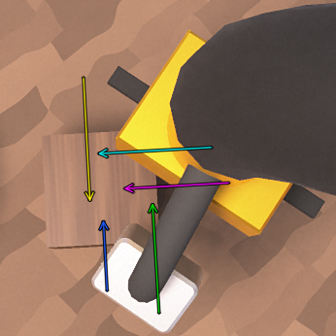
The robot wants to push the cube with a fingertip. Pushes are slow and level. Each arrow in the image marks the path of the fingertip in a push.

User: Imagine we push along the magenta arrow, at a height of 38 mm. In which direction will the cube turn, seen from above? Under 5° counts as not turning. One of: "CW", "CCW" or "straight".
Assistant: straight
